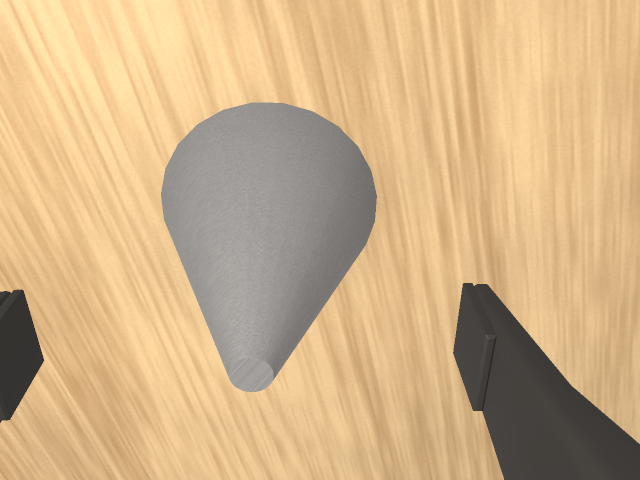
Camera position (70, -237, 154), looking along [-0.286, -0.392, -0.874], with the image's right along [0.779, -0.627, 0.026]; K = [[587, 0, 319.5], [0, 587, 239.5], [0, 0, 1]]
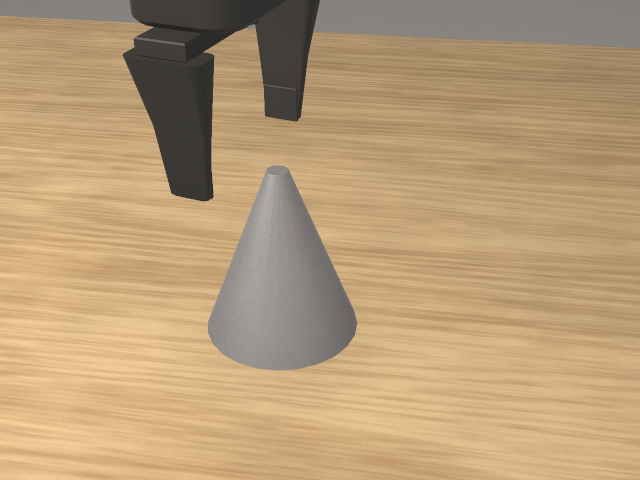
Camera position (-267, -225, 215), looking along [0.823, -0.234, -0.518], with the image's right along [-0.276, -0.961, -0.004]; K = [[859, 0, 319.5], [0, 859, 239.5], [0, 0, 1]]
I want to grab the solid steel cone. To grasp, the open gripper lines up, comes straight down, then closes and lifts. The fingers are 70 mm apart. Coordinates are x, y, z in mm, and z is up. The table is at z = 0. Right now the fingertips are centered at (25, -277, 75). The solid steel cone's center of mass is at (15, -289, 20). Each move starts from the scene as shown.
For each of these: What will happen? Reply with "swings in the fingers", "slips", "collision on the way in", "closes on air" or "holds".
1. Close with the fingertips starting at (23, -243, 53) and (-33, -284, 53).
closes on air
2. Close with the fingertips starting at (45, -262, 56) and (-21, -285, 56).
slips
